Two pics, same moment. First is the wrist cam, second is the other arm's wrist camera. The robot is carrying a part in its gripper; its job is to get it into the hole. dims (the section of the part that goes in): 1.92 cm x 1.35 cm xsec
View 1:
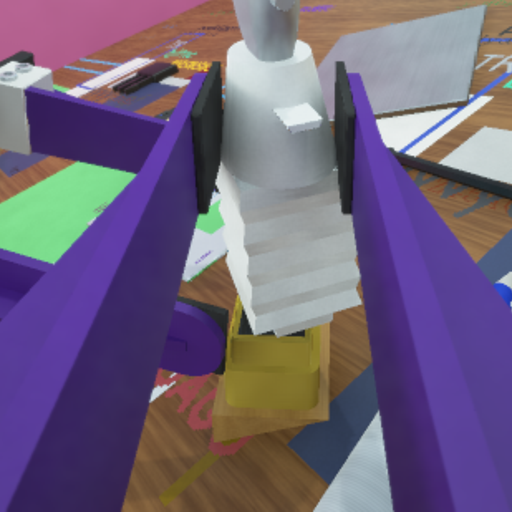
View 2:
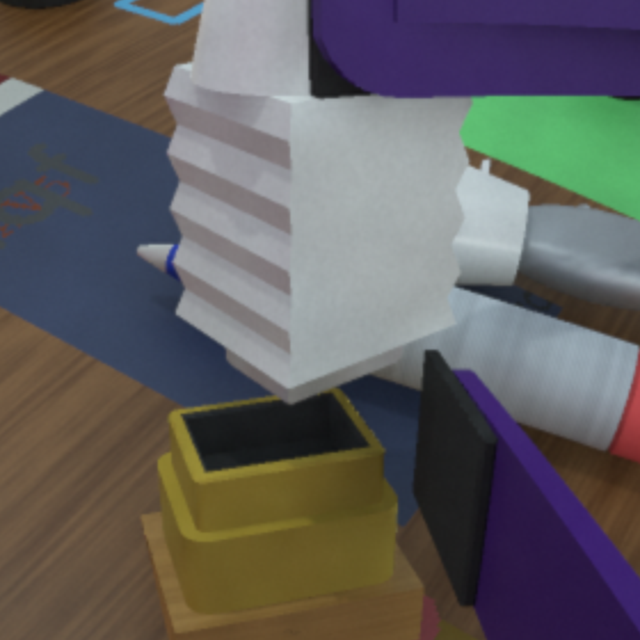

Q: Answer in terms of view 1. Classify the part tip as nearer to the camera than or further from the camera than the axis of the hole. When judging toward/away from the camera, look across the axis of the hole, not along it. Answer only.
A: nearer
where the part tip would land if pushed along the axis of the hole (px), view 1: [291, 325]
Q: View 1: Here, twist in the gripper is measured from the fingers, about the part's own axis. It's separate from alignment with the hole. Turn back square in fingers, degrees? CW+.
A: +19°
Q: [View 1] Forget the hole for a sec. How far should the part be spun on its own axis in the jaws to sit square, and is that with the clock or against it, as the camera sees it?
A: 19 degrees with the clock
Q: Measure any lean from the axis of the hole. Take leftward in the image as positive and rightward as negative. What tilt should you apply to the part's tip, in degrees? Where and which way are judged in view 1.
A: 4°
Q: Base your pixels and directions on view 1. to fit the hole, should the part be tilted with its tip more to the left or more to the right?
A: left
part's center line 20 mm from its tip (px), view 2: [316, 222]
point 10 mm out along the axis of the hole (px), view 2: [271, 360]
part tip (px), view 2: [314, 363]
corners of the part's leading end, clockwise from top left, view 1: [255, 287], [304, 274], [331, 321], [277, 337]
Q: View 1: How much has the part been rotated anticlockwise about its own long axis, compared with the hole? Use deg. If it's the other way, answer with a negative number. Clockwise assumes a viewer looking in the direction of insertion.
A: +21
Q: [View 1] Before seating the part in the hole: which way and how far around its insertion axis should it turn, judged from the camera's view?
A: clockwise 21°
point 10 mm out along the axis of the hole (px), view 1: [274, 271]
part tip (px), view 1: [291, 303]
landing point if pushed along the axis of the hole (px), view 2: [314, 405]
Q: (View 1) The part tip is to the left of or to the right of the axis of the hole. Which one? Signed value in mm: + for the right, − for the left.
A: +4.1
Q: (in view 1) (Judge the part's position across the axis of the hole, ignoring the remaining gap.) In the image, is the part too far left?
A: No
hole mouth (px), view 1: [274, 304]
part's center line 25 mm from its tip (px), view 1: [283, 213]
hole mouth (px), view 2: [272, 429]
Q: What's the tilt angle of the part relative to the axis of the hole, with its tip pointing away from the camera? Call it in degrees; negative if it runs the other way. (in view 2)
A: +4
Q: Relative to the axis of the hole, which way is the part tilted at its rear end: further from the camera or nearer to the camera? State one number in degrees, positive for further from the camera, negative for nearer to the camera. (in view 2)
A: -4
